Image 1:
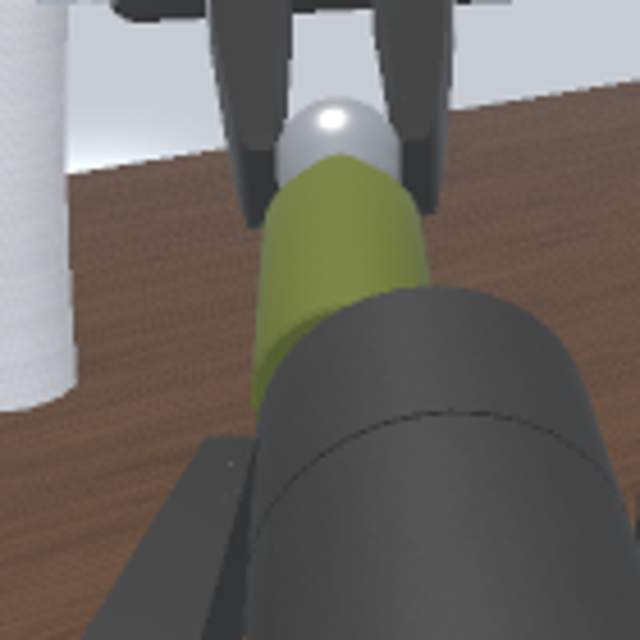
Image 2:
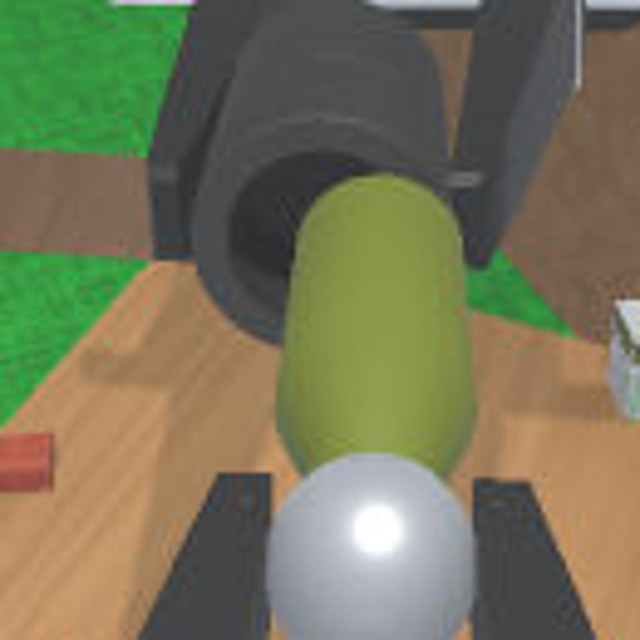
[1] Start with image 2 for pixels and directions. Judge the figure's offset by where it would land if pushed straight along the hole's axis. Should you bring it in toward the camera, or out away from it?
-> Out away from it
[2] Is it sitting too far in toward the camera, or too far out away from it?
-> Too far in toward the camera
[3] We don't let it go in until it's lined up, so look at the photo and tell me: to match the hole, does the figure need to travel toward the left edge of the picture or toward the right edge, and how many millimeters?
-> Toward the left edge, 7.6 mm
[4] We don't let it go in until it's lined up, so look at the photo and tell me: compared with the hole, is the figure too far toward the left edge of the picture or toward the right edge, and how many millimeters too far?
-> Toward the right edge, 7.6 mm
